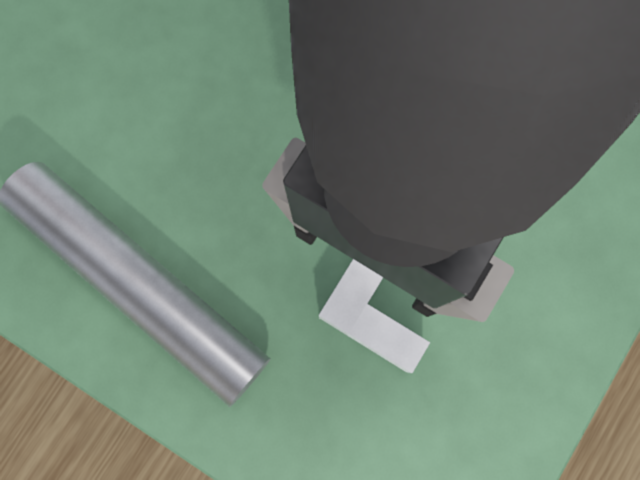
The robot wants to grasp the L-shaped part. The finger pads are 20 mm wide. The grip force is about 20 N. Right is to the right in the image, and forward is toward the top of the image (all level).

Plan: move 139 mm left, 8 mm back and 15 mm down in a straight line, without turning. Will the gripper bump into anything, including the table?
No
